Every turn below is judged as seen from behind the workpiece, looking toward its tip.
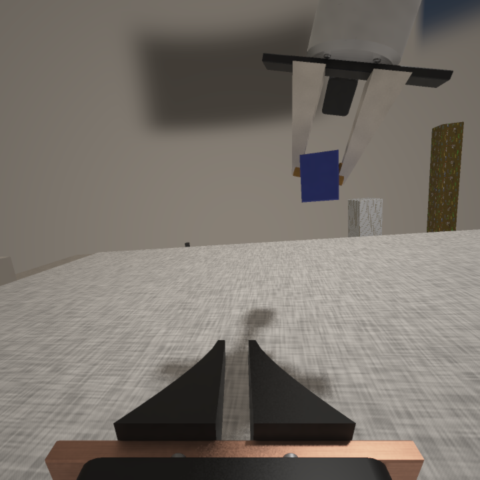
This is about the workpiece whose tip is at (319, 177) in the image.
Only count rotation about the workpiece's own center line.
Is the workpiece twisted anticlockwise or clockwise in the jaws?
Clockwise
